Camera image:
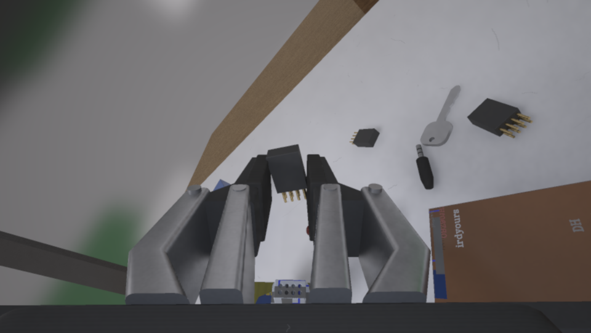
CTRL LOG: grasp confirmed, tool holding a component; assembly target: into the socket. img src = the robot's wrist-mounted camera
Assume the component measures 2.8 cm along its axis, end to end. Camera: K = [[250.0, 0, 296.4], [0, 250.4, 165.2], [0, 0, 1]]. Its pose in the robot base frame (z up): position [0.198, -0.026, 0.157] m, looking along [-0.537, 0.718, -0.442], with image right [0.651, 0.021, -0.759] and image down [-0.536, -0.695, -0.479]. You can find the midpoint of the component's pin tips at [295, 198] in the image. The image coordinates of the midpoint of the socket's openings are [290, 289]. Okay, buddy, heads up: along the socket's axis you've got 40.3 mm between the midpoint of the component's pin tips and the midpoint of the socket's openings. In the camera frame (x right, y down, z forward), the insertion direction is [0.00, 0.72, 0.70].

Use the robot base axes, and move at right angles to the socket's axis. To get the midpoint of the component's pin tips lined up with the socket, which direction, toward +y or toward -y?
-y

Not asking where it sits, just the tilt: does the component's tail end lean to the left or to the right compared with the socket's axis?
left

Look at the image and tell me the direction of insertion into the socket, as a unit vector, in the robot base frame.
[-0.76, 0.00, -0.66]

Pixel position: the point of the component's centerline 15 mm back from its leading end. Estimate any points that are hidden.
[288, 173]

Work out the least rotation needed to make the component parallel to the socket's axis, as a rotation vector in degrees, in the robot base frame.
[9, 13, -10]

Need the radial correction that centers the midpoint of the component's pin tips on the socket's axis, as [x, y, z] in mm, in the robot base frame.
[-1.8, -30.1, 2.1]

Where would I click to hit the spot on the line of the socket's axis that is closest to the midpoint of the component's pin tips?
[287, 253]

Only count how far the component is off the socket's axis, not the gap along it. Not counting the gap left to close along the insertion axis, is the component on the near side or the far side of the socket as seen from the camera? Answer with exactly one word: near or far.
far

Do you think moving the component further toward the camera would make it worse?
No

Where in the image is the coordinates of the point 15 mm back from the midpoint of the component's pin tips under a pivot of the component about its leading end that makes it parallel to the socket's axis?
[295, 178]

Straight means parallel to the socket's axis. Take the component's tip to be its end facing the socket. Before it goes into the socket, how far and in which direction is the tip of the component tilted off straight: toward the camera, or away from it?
14° toward the camera

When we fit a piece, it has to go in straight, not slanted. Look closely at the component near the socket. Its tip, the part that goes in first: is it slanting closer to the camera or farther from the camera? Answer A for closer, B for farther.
A

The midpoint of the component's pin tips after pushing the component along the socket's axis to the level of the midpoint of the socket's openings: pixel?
[296, 238]

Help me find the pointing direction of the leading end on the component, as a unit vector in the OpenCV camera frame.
[0.22, 0.84, 0.49]
